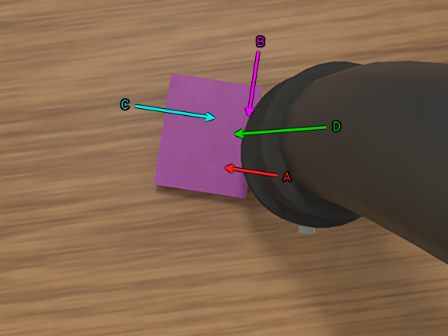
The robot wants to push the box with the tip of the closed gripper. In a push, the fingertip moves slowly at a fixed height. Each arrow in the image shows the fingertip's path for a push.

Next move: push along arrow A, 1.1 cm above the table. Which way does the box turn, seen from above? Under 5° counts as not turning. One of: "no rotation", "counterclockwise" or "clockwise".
clockwise
